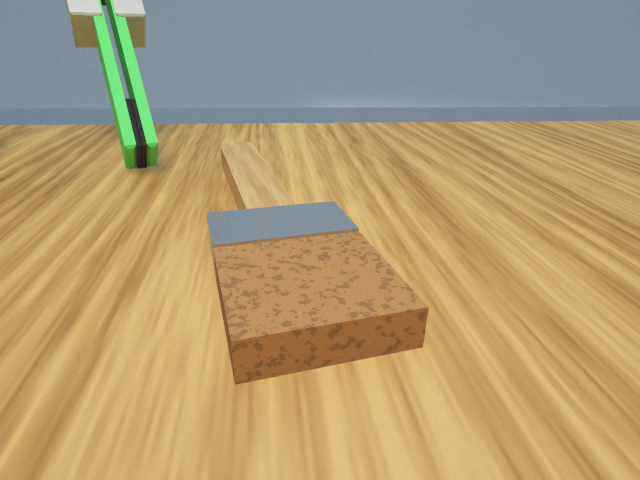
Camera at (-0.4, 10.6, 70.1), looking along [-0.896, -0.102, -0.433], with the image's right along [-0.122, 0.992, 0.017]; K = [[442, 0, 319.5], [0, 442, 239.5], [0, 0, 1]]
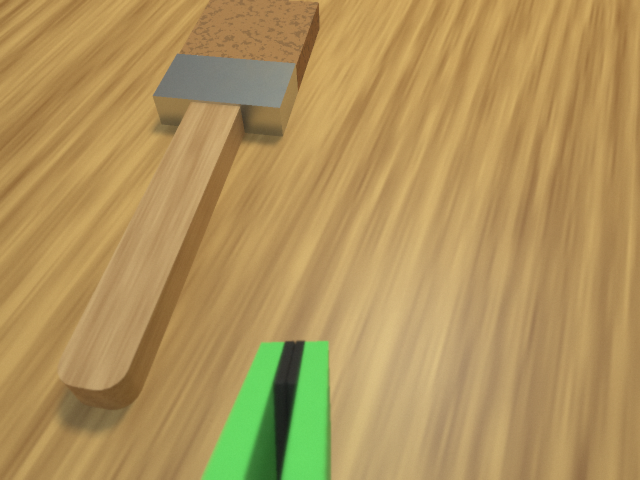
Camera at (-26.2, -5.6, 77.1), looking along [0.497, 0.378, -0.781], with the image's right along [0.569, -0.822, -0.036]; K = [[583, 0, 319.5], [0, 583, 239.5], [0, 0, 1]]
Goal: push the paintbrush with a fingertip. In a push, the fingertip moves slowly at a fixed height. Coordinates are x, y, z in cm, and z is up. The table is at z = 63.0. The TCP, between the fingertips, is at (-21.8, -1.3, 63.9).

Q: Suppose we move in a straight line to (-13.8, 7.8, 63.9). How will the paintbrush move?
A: It slides along with almost no turn.
